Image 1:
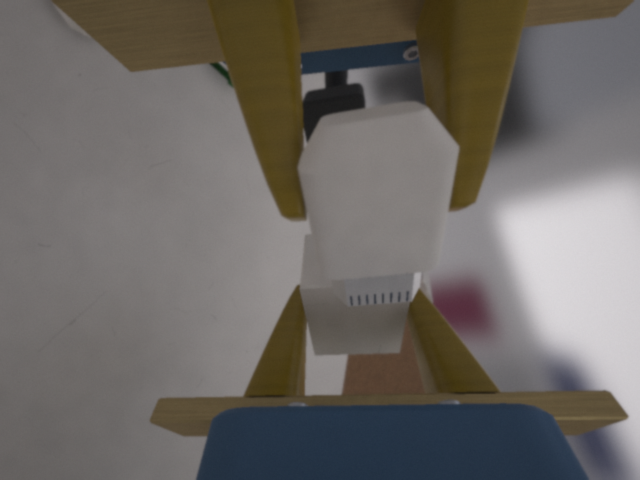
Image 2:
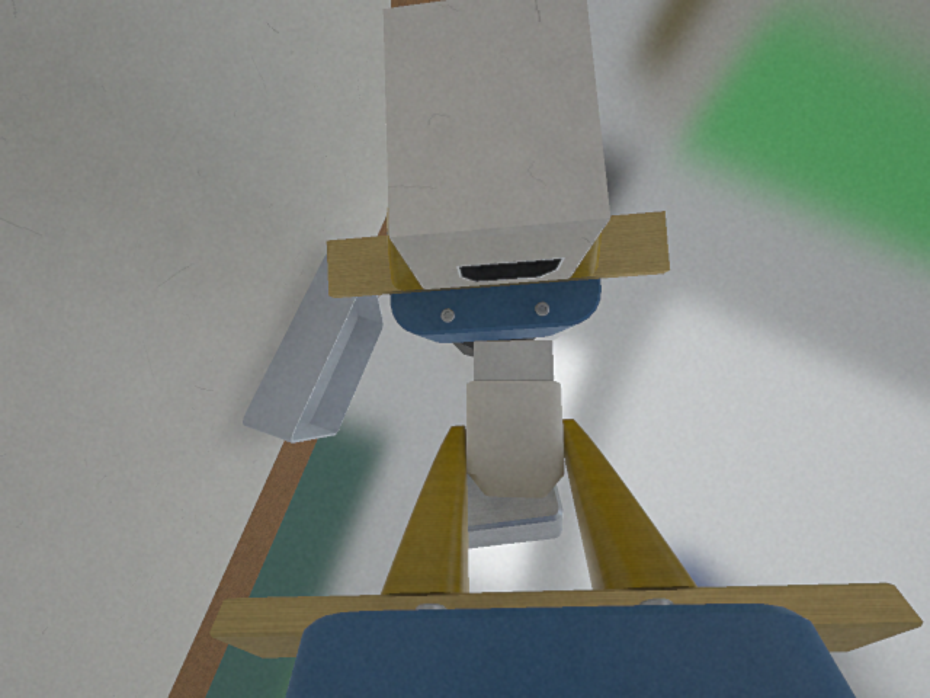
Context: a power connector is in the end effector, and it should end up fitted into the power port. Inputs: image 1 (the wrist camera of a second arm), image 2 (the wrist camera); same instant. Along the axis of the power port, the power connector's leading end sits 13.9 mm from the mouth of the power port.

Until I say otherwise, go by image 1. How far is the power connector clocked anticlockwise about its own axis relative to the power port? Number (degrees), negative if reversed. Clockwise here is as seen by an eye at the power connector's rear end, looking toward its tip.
0
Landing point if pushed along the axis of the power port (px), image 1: [373, 318]
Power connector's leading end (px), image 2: [511, 343]
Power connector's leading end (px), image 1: [375, 287]
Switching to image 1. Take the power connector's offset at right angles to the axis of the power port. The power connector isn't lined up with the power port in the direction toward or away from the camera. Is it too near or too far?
Too near
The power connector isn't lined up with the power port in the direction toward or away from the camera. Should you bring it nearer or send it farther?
Farther
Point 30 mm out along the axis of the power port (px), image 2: [517, 401]
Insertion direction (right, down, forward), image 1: [0.11, 0.78, 0.61]
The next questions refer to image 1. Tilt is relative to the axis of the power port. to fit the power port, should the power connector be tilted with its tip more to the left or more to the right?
left
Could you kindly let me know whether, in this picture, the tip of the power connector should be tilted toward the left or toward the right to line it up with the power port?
The tip should be tilted toward the left.
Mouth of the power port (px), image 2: [508, 271]
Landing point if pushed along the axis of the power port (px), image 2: [508, 297]
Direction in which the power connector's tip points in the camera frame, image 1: [0.16, 0.80, 0.58]
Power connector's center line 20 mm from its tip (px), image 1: [373, 222]
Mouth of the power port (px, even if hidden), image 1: [360, 263]
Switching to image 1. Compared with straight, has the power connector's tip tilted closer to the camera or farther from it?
Closer to the camera.
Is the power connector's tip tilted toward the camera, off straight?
Yes.
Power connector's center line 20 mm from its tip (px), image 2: [512, 413]
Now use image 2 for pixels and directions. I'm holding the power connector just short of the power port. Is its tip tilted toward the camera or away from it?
Away from the camera.
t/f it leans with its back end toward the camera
true
